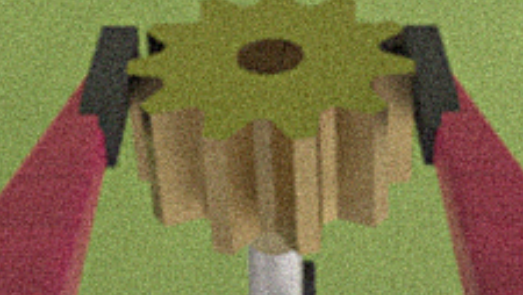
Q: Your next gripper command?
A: Swing the grasped gear's tail end 3° to the right, pivoting on its leading end. Move the grasped gear 4.0 mm toward the viewer. Then guide it straight on.
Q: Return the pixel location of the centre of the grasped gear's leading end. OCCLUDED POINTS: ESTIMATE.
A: (275, 162)
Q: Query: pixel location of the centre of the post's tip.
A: (275, 236)
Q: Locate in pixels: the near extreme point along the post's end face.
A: (275, 255)
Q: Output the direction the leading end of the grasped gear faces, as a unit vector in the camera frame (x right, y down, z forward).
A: [0.03, 0.89, 0.46]
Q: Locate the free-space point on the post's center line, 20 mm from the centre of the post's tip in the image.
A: (275, 141)
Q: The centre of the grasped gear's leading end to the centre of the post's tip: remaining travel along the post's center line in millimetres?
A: 12.8 mm
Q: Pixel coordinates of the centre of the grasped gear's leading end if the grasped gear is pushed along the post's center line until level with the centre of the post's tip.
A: (275, 220)
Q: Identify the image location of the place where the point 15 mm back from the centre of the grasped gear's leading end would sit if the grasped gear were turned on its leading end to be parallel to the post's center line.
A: (276, 88)
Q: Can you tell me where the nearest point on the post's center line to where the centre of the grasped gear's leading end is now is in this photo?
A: (275, 177)
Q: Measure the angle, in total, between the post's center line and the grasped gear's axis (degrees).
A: 3
